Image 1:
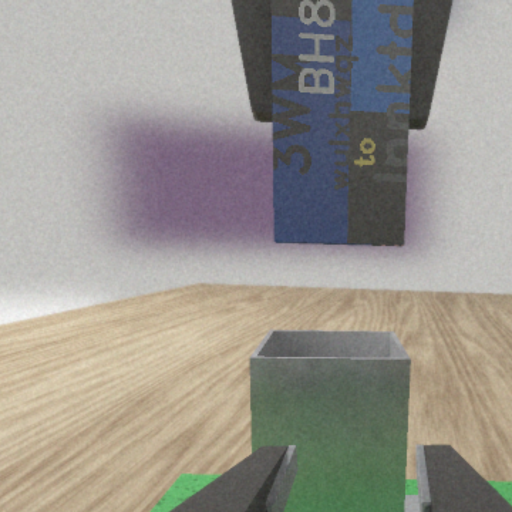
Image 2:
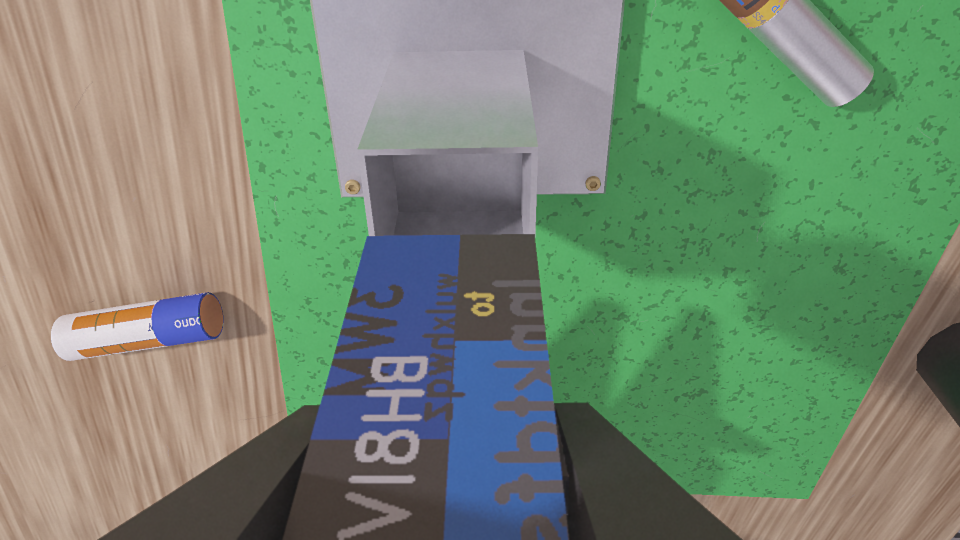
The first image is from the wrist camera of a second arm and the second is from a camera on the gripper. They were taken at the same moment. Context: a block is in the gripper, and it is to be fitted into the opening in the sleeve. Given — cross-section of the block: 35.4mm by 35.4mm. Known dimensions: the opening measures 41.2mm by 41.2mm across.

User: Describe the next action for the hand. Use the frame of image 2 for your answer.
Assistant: It's lined up and straight, so slide it straight in.
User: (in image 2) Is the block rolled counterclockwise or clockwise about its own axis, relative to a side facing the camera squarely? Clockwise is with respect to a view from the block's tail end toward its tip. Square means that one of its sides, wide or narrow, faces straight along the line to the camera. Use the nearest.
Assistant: counterclockwise
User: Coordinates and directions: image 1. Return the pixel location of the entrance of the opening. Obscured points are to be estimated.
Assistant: (332, 342)
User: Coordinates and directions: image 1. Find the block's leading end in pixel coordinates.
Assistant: (339, 243)
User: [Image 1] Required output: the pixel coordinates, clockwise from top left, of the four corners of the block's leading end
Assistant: (275, 242), (287, 241), (389, 244), (402, 246)
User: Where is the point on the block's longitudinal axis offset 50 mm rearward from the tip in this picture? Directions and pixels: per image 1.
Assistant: (341, 66)
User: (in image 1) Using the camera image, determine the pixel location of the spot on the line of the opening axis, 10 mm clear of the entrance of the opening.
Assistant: (332, 311)
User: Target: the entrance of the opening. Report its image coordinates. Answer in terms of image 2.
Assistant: (451, 225)
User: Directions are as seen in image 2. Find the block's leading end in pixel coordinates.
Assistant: (454, 300)
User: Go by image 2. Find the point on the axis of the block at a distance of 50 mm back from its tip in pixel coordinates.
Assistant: (442, 485)
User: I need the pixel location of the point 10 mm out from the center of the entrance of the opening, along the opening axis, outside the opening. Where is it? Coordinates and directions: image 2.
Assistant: (449, 246)
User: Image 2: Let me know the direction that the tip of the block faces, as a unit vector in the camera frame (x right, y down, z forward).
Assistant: [0.01, -0.57, 0.82]
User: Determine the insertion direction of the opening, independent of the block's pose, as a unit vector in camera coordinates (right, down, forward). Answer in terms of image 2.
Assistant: [0.01, -0.57, 0.82]
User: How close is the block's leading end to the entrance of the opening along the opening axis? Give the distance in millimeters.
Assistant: 31.0 mm
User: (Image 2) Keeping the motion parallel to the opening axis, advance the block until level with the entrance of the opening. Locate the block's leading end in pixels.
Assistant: (458, 228)
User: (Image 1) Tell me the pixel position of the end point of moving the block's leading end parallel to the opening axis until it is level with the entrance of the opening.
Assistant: (338, 343)
